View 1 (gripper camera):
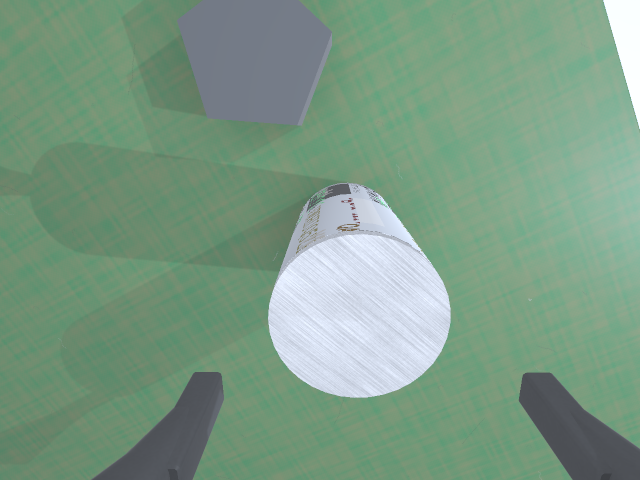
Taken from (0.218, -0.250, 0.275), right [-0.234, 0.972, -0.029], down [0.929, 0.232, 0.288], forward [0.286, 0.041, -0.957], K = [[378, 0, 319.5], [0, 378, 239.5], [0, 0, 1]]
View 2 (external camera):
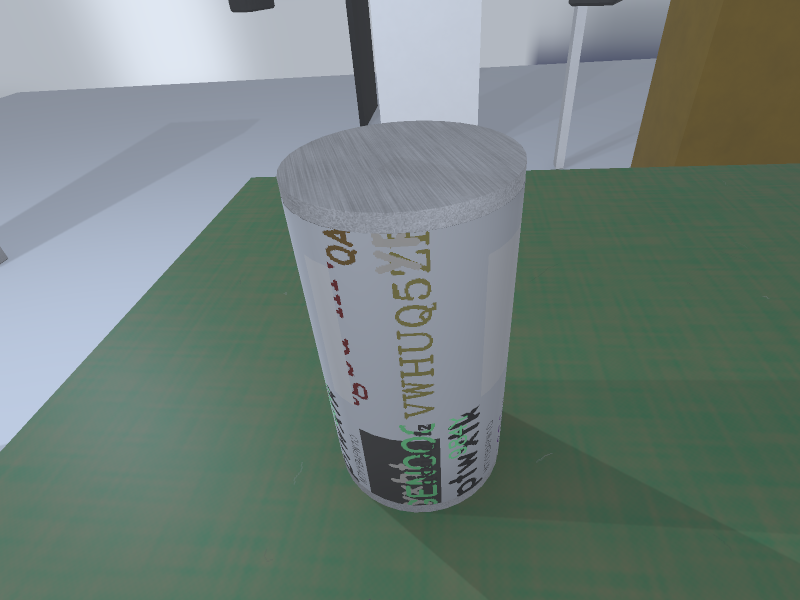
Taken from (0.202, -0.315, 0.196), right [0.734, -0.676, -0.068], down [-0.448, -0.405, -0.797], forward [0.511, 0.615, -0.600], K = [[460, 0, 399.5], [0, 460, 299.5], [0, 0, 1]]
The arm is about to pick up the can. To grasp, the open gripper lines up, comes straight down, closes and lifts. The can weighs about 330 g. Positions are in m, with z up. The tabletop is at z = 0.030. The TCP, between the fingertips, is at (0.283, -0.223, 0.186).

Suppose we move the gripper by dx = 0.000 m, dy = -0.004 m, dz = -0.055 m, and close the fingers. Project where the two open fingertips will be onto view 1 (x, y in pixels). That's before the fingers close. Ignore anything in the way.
(249, 296) and (446, 295)

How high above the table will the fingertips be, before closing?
0.101 m

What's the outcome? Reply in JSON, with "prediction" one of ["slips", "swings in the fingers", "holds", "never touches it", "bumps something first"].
{"prediction": "holds"}

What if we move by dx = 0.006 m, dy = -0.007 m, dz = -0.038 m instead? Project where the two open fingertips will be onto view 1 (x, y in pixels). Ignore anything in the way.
(229, 329) and (447, 329)

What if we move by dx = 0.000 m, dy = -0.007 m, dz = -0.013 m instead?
(214, 353) and (478, 353)
